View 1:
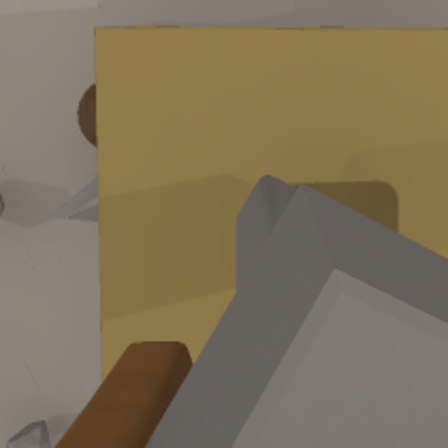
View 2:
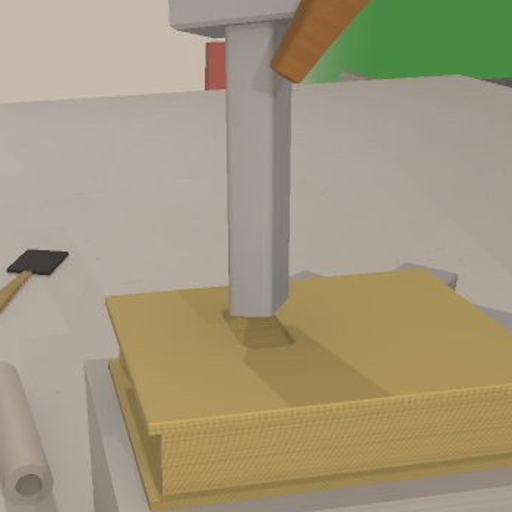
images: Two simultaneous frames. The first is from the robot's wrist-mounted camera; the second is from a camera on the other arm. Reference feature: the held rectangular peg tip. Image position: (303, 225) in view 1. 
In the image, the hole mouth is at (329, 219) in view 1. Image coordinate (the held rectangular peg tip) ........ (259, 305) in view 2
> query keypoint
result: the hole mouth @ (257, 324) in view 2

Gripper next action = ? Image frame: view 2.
Tilt the held rectangular peg's rear end 4 degrees right and 10 degrees towards the camera, pivoting on its tip. Roll it 31 degrees counterclockwise, as seen from its rear end. Shift the held rectangular peg 4.5 mm away from the camera. Then push it straight in.
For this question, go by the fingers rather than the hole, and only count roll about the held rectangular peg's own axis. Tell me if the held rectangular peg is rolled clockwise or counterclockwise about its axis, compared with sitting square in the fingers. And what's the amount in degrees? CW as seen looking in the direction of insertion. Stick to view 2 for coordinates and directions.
Clockwise, 31 degrees
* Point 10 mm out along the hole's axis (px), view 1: (325, 233)
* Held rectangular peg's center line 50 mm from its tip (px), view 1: (335, 323)
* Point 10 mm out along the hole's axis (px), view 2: (259, 292)
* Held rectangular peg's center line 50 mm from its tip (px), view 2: (259, 110)
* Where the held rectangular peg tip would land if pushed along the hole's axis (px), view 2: (258, 331)
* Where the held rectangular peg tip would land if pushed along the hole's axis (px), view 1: (307, 215)
